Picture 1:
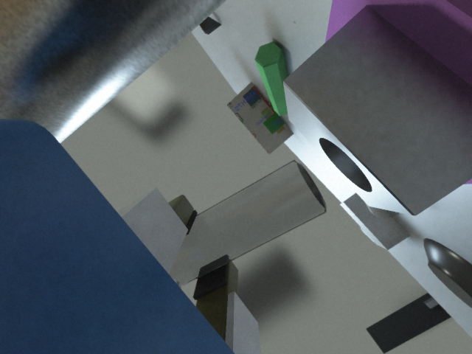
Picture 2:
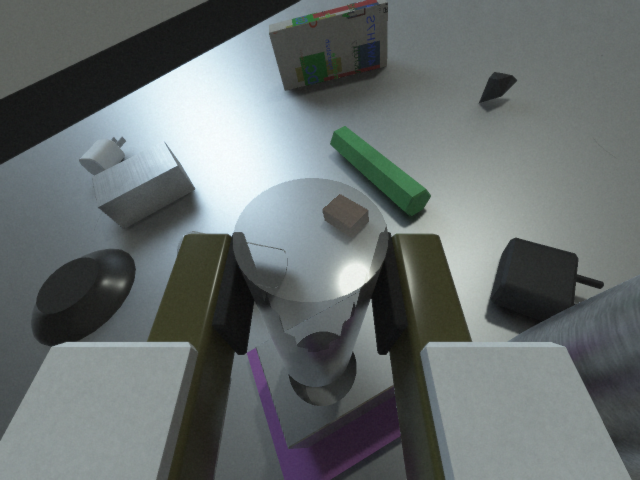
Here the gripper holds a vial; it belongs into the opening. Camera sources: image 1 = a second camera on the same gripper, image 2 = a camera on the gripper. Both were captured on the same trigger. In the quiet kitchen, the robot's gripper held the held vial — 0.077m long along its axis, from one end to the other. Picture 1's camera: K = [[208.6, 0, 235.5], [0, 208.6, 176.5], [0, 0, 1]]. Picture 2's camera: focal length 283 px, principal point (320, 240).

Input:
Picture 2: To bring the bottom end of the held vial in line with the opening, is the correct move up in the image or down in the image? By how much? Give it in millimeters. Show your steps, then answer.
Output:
Tip at (315, 348), opening at (321, 366)
Gap along the axis ≈ 15.5 mm
Pushed straight in, it lands at (322, 358)
Its miss has a component of 8.0 px up in the image
Scale that way ≈ 2.42 px/mm
Offset = 8.0 / 2.42 = 3.3 mm
Answer: 3.3 mm down
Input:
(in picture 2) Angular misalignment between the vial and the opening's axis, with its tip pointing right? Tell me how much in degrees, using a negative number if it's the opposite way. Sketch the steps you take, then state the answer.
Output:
Tip at (315, 348)
50 mm back along its center line: (313, 294)
If it were straight, that would be at (279, 297)
The difference has a component of 33.5 px right
At about 3.8 px/mm, that's 33.5 / 3.8 = 8.8 mm
Its tail end leans asin(8.8 / 50) = 10° that way, so its tip points left
Answer: -10
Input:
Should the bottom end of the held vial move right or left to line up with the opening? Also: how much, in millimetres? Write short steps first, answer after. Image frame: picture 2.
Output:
Tip at (315, 348), opening at (321, 366)
Gap along the axis ≈ 15.5 mm
Pushed straight in, it lands at (322, 358)
Its miss has a component of 0.6 px right
Scale that way ≈ 2.25 px/mm
Offset = 0.6 / 2.25 = 0.3 mm
Answer: 0.3 mm left
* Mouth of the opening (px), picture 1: (343, 164)
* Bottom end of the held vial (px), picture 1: (310, 184)
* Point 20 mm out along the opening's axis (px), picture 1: (305, 193)
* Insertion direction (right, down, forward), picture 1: [0.75, -0.64, -0.18]
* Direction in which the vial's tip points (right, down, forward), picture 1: [0.85, -0.50, -0.15]
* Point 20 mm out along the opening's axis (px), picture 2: (312, 354)
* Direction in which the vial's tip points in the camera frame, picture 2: [0.00, 0.59, 0.81]
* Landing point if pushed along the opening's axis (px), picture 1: (339, 162)
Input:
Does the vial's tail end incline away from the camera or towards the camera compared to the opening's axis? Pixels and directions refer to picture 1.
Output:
Towards
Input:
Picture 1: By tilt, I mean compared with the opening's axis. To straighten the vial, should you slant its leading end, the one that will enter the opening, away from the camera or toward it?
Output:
toward
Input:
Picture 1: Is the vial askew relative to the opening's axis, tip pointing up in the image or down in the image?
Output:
Down
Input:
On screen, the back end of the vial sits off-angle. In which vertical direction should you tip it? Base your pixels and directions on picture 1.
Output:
Down
